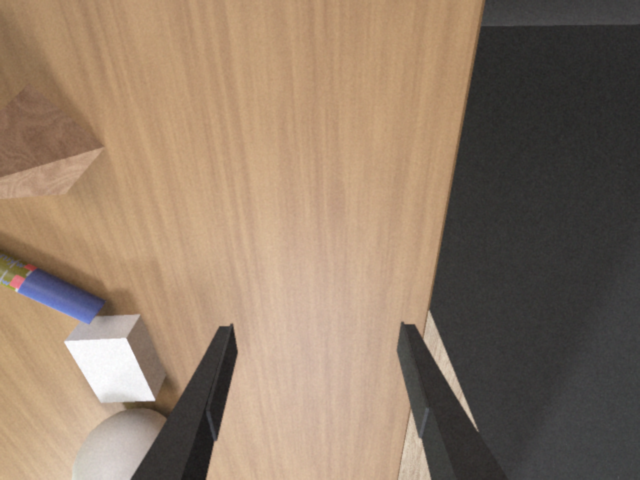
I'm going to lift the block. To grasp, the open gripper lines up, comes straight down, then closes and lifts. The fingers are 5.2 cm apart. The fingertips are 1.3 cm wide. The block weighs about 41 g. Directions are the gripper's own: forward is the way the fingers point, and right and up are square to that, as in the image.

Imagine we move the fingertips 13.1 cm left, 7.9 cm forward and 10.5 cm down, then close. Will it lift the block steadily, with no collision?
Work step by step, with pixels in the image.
Open fingertips: [80, 363] and [159, 362]
Their height above the table: 1.2 cm
Way in: clear.
The fingers overlap it by 0.9 cm from their tips.
Width at the pads: 3.7 cm
Once gripped, the pads press on it head-on.
Weight: about 41 g
Center of mass: [120, 359], 0.1 cm horizontally from the middle of where it's gripped
The pads can hold that.
Answer: Yes

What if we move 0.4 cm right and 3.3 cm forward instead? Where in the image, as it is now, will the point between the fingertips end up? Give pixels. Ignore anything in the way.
[326, 274]

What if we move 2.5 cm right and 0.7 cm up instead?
[396, 319]
